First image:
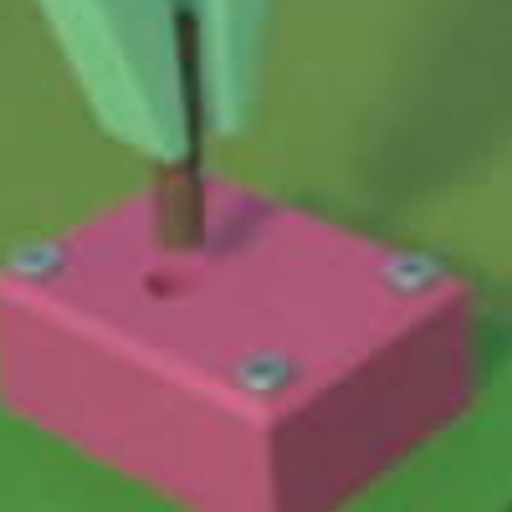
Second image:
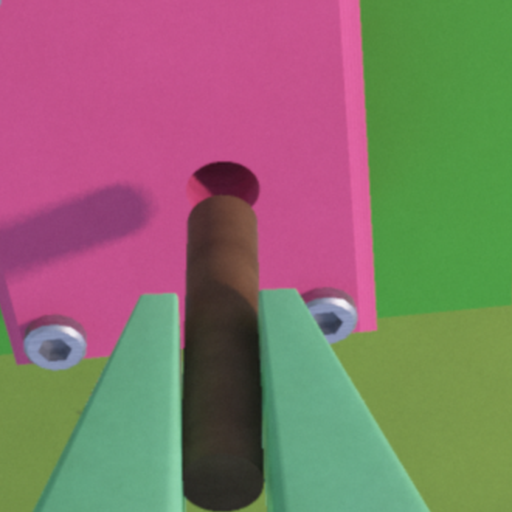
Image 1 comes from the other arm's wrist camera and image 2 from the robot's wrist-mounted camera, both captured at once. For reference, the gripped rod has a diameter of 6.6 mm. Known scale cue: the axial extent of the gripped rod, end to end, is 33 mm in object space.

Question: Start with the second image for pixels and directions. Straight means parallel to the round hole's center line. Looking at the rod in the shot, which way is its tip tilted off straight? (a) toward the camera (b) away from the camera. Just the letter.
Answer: b

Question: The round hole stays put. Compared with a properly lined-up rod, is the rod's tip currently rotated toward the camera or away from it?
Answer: The tip is rotated 3.2° away from the camera.

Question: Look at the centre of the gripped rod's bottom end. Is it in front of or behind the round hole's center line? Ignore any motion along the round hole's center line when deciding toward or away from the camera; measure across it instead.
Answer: In front

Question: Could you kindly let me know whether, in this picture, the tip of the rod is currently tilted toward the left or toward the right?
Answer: The tip is tilted toward the right.

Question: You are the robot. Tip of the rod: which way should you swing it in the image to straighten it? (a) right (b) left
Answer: b
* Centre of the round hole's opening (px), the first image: [172, 282]
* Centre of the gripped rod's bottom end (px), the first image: [180, 238]
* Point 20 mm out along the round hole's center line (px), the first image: [159, 156]
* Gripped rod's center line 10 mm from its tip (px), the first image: [178, 176]
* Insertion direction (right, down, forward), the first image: [0.00, 0.90, 0.44]
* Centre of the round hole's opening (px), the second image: [222, 190]
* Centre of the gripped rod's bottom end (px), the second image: [222, 223]
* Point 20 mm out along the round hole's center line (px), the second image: [229, 332]
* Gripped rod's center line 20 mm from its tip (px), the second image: [221, 368]
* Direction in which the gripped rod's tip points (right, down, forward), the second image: [0.04, -0.67, 0.74]
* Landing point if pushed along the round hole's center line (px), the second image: [220, 170]
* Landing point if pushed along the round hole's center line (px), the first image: [185, 288]

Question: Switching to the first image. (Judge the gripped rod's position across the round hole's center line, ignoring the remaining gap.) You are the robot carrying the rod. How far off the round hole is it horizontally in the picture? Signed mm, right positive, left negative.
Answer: +1.6 mm
